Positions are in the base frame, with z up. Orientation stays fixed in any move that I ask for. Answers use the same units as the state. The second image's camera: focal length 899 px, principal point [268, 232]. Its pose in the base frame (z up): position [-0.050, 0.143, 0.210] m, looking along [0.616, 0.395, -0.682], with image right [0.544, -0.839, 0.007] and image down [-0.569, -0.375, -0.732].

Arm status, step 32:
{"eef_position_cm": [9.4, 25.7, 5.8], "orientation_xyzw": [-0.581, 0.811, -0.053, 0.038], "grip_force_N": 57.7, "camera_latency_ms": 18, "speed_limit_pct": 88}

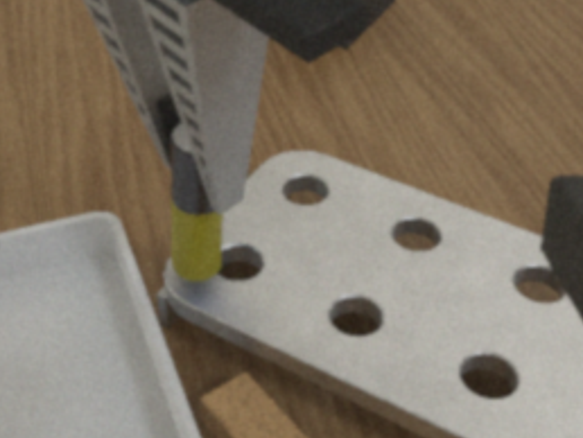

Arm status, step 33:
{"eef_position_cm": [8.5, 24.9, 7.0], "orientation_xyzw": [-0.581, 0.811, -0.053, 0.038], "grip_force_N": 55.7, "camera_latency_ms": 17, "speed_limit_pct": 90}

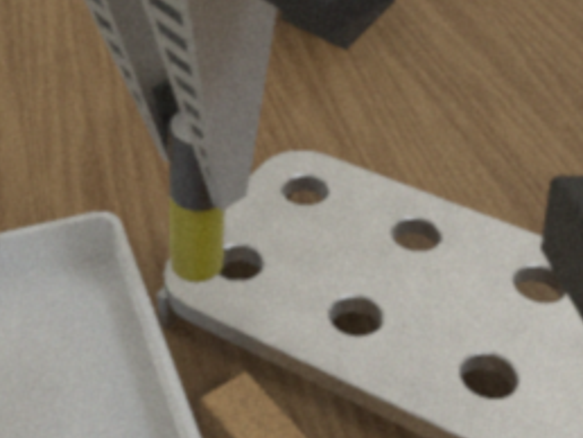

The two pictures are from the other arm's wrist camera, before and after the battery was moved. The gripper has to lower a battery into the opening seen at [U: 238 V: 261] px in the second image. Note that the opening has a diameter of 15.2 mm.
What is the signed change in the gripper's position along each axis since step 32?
[-0.9, -0.8, 1.2]
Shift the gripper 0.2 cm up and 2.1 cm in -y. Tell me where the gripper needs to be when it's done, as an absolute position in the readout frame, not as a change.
[8.5, 22.8, 7.2]
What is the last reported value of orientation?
[-0.581, 0.811, -0.053, 0.038]
